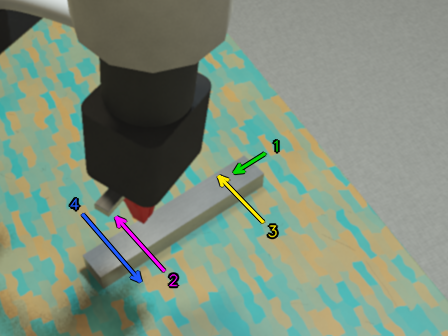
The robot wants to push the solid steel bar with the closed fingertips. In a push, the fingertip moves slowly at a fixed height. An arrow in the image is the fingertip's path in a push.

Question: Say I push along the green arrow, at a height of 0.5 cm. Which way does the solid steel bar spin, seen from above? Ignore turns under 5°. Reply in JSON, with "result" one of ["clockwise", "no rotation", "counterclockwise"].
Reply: {"result": "no rotation"}
